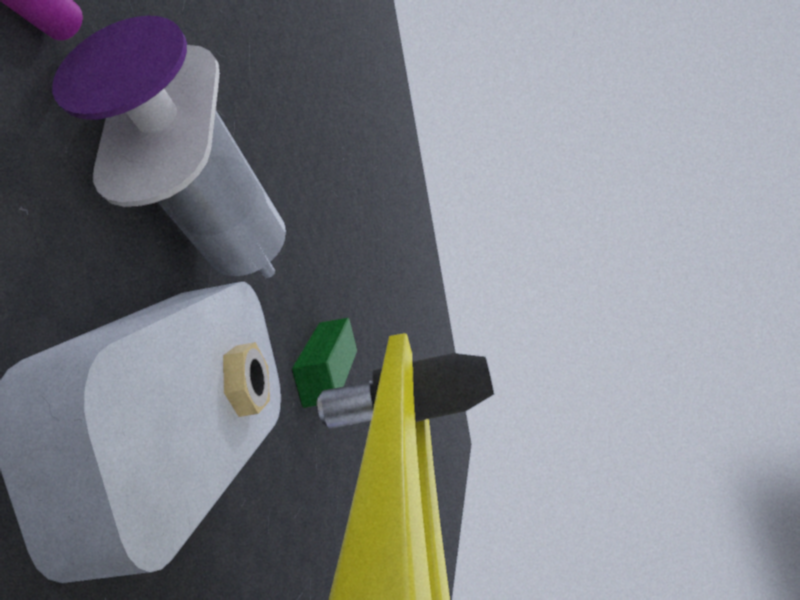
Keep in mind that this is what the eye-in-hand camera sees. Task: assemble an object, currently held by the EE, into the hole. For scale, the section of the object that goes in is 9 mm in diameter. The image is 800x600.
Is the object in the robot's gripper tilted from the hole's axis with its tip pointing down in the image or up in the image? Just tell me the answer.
down
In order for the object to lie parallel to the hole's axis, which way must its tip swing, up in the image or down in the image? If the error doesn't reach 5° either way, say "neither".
neither
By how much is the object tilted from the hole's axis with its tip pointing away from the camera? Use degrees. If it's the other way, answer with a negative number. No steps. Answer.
-3
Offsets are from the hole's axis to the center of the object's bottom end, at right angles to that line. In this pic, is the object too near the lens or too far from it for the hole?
Too near
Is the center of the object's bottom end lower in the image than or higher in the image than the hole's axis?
lower
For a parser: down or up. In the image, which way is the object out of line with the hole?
down
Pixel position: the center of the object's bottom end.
(321, 410)
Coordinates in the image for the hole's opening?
(257, 377)
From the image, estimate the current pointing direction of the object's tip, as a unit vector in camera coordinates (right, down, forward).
[-0.97, 0.22, 0.08]
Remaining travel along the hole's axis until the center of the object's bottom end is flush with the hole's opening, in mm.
15 mm
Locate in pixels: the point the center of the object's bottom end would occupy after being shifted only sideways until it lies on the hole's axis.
(318, 367)
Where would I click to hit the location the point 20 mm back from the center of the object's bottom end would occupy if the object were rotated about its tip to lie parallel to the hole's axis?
(405, 397)
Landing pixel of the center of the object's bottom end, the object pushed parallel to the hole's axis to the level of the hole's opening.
(259, 420)
